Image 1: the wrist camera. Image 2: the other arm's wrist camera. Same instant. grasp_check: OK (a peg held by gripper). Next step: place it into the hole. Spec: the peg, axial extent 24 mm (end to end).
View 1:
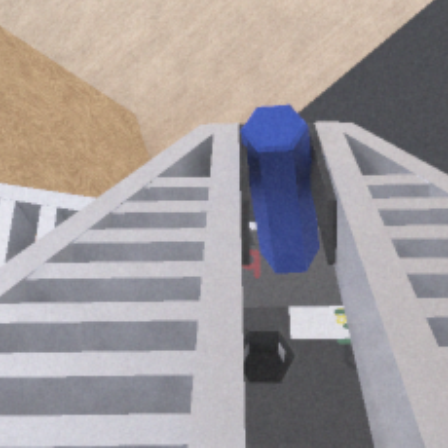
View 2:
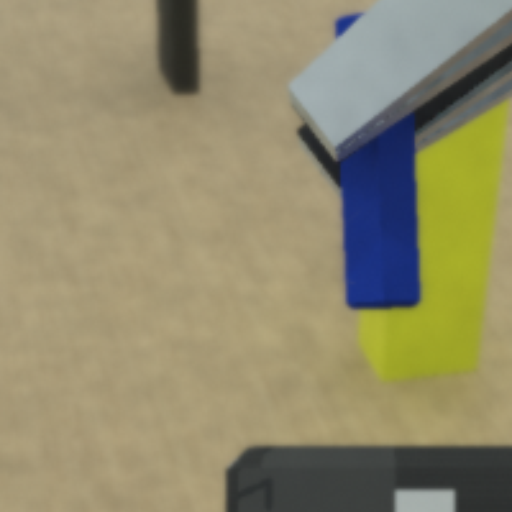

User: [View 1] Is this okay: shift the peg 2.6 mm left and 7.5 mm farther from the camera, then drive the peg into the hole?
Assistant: No. That move goes the wrong way. Swing the peg's tail end 6 degrees right, pivoting on its leading end. Shift the peg 2.6 mm left and 7.5 mm closer to the camera. Then push it straight in.

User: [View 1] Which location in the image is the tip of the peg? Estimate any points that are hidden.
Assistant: (290, 252)

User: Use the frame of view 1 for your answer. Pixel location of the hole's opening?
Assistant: (264, 354)

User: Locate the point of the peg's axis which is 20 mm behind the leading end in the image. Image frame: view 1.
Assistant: (277, 150)

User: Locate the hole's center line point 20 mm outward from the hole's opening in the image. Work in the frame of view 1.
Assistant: (266, 272)

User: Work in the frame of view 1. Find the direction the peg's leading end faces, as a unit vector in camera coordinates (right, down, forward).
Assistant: [0.10, 0.74, 0.67]

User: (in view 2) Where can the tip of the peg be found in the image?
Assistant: (383, 307)

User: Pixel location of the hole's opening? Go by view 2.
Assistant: (472, 450)

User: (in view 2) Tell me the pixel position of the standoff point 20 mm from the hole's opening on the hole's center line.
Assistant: (470, 208)

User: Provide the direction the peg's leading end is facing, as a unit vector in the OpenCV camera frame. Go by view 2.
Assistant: [0.04, 1.00, 0.03]

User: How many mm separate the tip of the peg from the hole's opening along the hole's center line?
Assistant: 12.2 mm

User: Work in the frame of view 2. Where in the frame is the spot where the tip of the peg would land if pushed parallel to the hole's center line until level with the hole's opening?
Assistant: (383, 451)

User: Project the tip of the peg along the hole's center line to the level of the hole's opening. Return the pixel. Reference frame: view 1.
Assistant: (287, 301)
